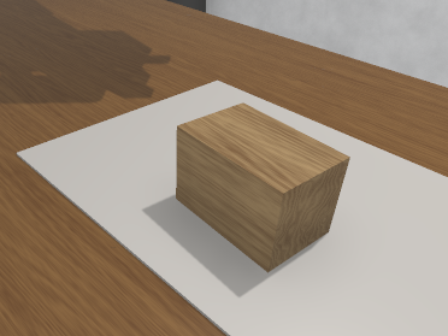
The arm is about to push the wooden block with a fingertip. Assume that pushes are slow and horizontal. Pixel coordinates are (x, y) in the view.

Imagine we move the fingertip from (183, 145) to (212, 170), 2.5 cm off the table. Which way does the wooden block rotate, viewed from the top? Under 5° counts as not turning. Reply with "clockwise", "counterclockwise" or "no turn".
counterclockwise
